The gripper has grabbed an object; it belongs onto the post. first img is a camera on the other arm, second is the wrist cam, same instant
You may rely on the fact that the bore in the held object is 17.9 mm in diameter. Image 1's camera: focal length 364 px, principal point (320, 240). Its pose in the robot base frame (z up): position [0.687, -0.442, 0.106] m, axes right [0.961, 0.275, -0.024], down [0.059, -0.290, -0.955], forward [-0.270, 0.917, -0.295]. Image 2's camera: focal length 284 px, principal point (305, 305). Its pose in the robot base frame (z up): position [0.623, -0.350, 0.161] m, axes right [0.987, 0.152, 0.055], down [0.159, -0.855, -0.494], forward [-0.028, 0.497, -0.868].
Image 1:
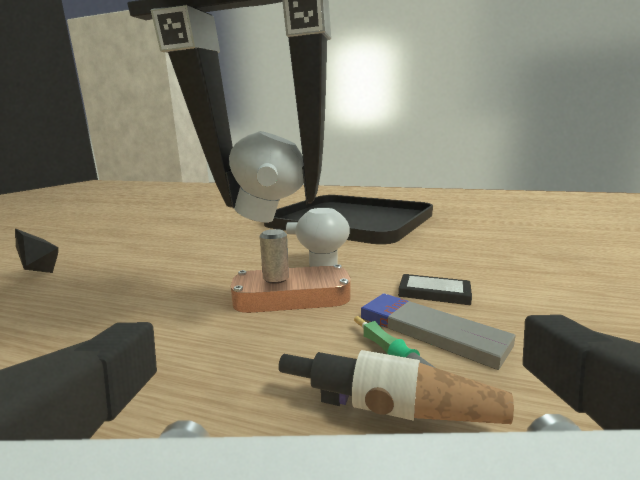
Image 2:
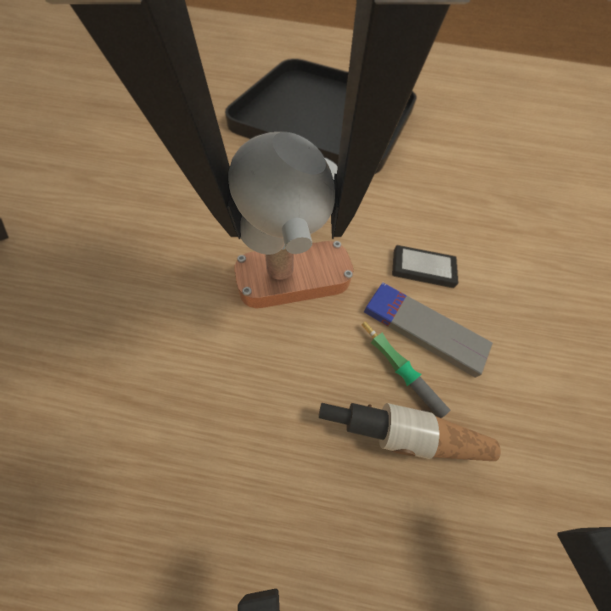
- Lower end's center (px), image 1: (253, 213)
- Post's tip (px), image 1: (273, 232)
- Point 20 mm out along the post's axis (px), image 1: (271, 200)
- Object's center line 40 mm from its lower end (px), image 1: (274, 146)
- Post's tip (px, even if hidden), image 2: (278, 235)
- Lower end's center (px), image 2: (262, 234)
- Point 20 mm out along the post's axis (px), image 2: (277, 206)
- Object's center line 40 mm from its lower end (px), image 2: (295, 163)
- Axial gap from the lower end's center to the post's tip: 14.7 mm
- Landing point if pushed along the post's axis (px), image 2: (264, 255)
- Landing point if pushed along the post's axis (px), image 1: (255, 238)
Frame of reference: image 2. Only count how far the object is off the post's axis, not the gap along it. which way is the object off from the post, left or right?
left
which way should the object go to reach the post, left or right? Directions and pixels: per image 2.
right
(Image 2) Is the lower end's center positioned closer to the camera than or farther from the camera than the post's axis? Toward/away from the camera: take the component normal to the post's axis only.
Closer
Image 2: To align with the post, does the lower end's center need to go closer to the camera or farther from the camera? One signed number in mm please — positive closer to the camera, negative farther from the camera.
-13.2
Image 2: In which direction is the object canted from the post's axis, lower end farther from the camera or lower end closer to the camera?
Farther
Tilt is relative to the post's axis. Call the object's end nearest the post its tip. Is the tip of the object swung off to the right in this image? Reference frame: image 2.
No.
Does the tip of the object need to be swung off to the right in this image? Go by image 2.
Yes.
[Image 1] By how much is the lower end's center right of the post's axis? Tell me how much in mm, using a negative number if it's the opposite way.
-10.6
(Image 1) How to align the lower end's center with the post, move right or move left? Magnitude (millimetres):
Right, 10.6 mm
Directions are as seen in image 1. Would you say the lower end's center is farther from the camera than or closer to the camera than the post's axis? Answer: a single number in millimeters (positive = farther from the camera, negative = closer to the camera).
-11.5
